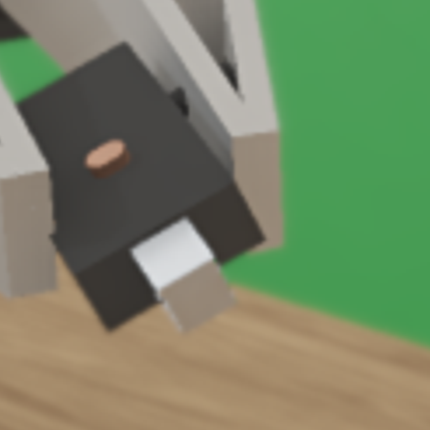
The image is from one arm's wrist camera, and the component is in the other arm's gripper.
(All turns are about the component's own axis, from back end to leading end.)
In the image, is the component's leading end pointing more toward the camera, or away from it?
toward

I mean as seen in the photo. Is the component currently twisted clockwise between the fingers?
no
